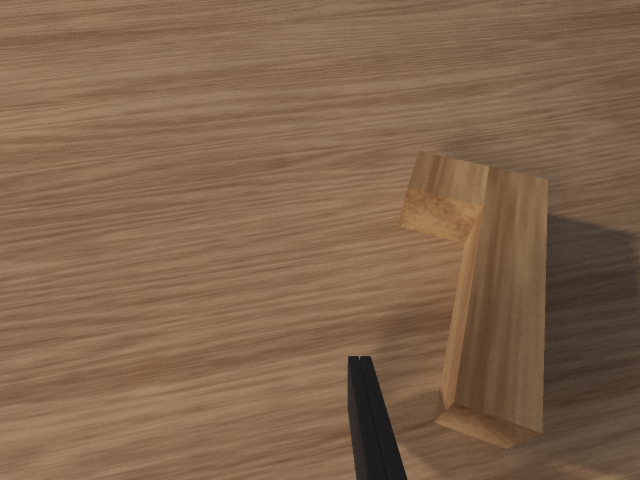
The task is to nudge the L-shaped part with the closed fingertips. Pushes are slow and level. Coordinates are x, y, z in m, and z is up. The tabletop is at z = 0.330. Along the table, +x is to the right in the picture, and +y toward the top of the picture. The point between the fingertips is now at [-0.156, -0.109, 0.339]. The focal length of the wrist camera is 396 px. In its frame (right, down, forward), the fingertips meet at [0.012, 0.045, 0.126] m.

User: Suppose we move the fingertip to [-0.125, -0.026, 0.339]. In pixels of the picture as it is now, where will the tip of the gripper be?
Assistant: [418, 190]

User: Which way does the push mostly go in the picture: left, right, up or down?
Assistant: up

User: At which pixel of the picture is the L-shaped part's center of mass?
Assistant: [482, 264]

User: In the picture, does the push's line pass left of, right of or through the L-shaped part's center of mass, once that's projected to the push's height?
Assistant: Left of it

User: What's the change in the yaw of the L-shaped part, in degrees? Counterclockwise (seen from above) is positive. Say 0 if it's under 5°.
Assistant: -19
